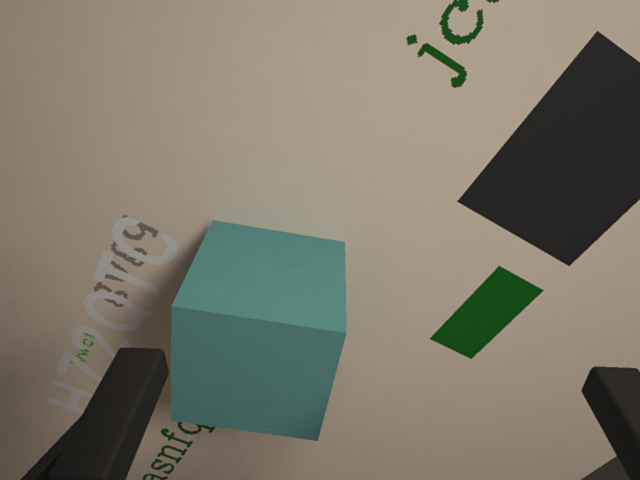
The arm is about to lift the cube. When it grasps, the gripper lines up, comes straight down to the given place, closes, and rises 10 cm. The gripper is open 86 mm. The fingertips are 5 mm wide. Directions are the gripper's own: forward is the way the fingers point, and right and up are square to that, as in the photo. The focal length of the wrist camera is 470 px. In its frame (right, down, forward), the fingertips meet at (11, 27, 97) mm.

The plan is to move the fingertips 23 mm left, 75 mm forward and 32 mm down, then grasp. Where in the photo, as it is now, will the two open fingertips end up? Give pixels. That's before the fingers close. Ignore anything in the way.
(182, 272) and (408, 280)

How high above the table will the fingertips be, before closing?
19 mm

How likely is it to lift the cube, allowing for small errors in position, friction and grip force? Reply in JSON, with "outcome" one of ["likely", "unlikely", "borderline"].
{"outcome": "likely"}

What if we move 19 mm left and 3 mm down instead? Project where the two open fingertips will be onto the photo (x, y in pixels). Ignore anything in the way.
(81, 366) and (489, 383)
